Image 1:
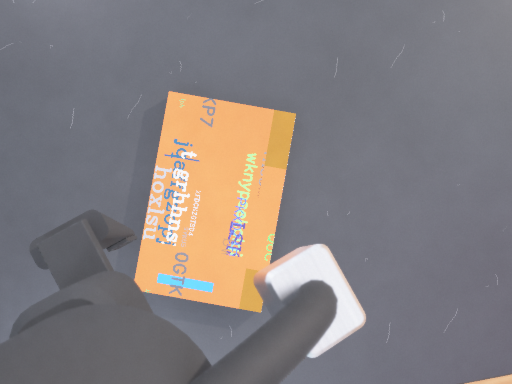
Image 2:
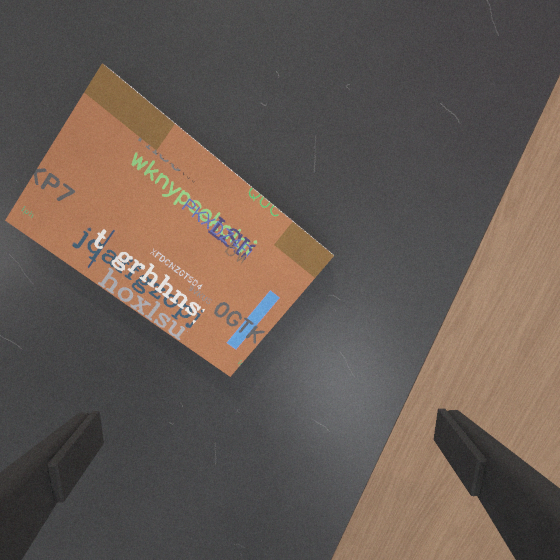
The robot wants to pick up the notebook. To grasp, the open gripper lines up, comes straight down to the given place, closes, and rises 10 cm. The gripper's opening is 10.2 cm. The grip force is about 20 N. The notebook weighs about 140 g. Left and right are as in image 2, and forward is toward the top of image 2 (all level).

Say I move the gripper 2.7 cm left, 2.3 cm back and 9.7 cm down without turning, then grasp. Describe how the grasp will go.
It slips out as the fingers close.

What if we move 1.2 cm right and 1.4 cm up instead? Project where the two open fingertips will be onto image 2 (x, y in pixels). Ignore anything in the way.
(123, 461) and (503, 457)

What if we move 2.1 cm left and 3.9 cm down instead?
(98, 364) and (343, 363)

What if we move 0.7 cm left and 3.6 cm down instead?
(128, 367) and (375, 366)

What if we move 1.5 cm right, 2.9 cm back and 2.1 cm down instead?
(178, 453) and (439, 450)

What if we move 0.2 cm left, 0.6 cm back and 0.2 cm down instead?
(101, 438) and (424, 435)

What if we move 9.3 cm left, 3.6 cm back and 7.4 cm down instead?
(4, 395) and (194, 393)
